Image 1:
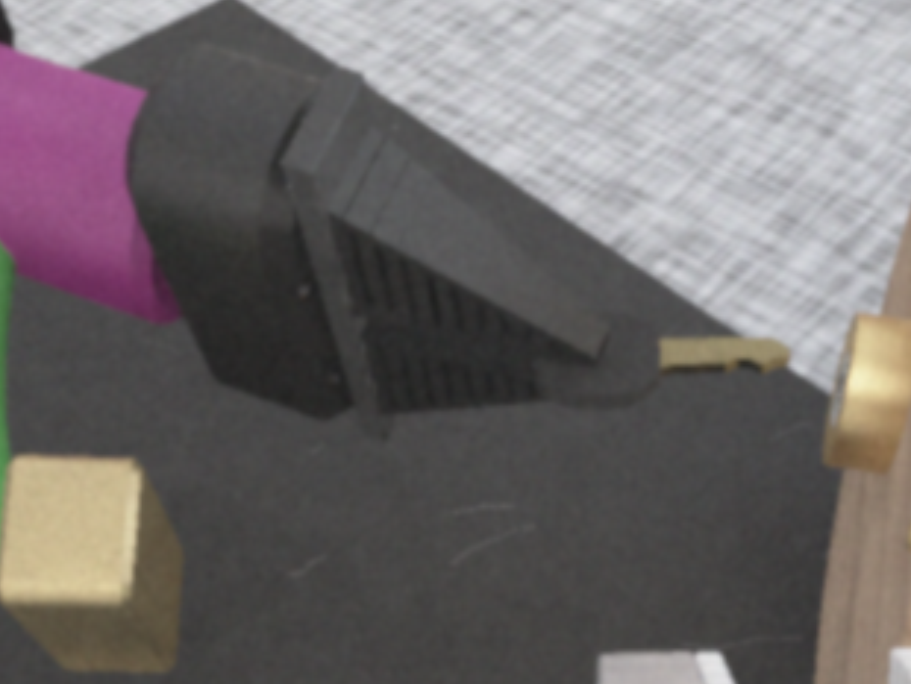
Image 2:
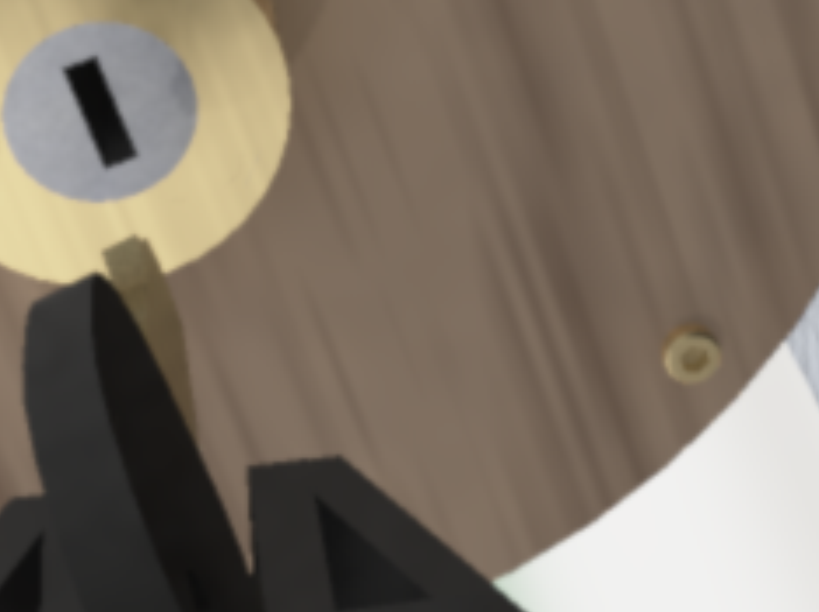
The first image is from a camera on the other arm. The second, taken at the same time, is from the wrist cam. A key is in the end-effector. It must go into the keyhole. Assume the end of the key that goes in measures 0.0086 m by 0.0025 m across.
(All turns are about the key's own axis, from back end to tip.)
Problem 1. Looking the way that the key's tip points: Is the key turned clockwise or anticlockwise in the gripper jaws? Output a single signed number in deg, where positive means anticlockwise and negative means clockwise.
+20

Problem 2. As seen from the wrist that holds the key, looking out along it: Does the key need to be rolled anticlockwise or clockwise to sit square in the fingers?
Clockwise

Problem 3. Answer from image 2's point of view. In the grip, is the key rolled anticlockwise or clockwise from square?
Anticlockwise
